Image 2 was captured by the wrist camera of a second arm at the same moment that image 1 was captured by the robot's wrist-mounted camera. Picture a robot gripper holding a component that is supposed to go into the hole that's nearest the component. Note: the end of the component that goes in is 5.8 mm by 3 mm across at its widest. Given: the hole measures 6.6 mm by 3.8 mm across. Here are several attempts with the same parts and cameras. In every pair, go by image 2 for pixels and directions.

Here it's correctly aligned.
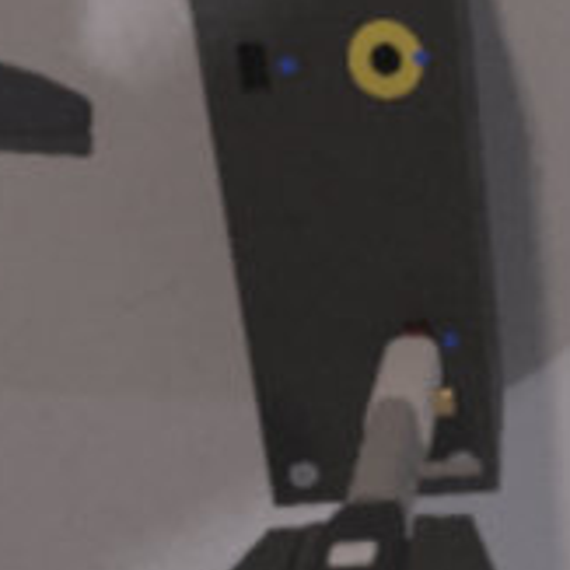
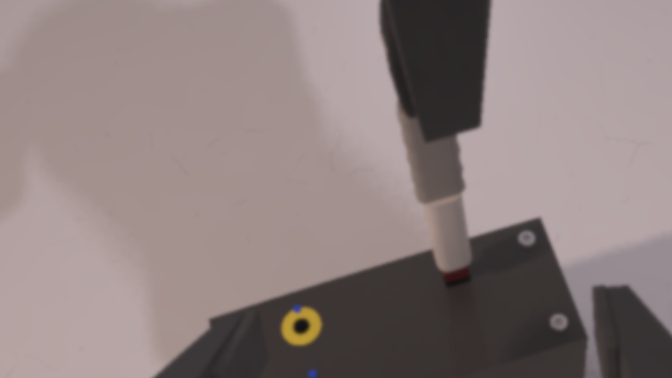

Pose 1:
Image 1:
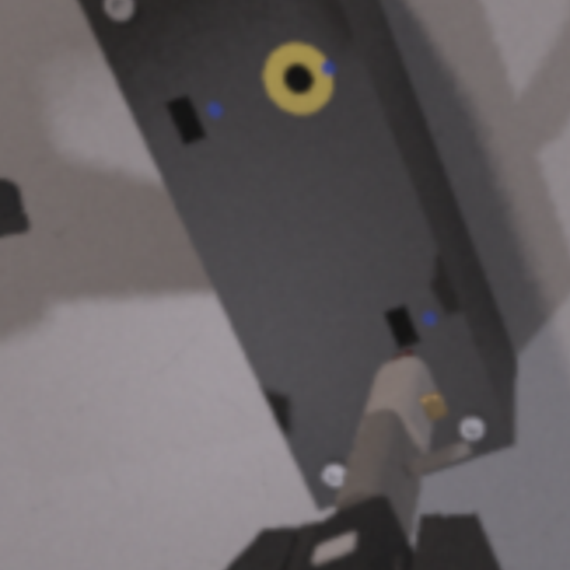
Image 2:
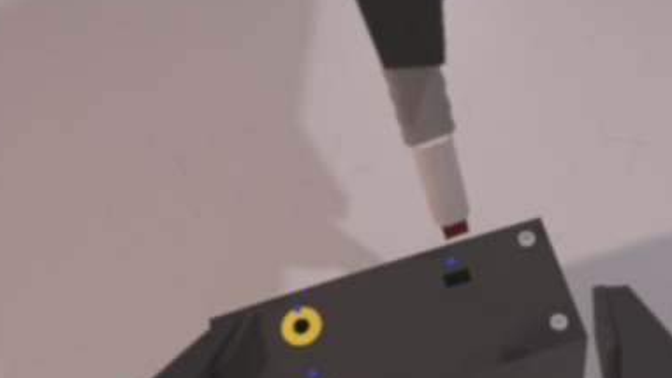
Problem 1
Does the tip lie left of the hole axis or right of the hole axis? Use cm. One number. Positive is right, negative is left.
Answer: 0.2
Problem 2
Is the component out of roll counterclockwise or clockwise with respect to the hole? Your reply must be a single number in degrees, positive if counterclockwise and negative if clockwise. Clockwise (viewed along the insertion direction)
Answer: 2
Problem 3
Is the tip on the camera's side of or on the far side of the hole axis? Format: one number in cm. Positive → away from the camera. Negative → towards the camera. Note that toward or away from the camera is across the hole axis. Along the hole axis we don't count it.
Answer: 0.2
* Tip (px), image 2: (455, 231)
